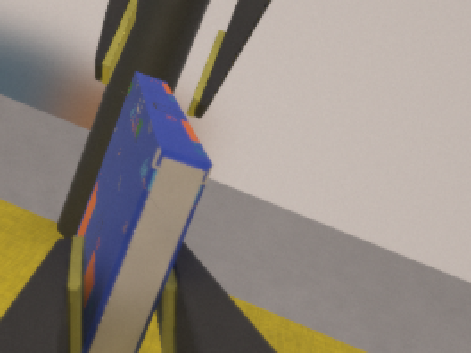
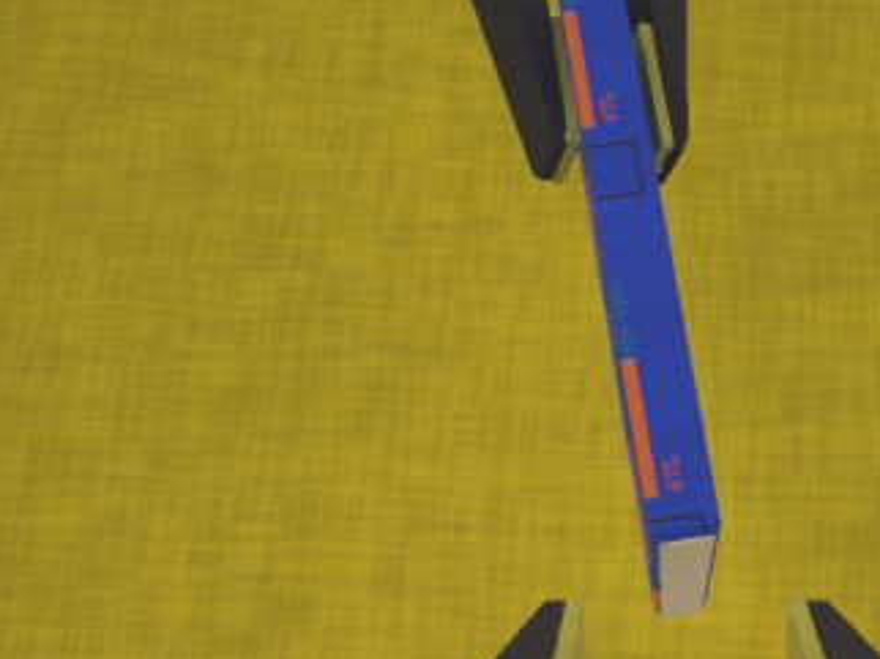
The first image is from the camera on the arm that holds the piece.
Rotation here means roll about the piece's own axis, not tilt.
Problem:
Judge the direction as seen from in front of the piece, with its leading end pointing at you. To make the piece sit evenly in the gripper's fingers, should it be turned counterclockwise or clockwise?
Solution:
Clockwise

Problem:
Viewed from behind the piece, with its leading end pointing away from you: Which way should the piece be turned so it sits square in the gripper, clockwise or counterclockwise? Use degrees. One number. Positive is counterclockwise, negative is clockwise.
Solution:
19

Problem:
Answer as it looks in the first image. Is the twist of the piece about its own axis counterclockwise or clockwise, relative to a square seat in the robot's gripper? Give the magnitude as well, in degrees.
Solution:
19 deg clockwise

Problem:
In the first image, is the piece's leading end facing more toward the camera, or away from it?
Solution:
Away
